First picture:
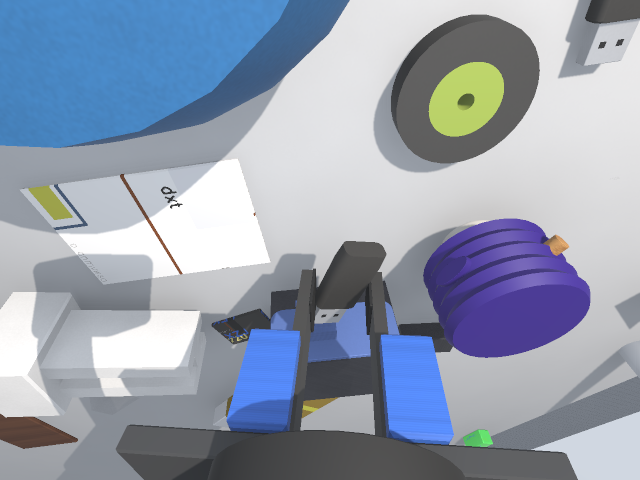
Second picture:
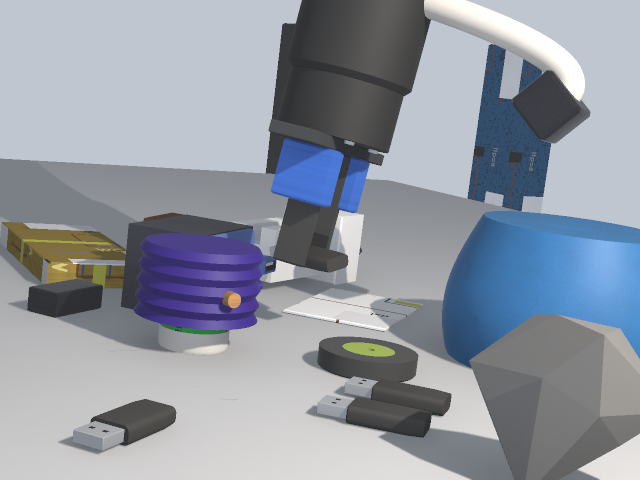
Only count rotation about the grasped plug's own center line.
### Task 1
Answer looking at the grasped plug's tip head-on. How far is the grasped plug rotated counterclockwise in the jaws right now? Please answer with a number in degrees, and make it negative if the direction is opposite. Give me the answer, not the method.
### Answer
-19
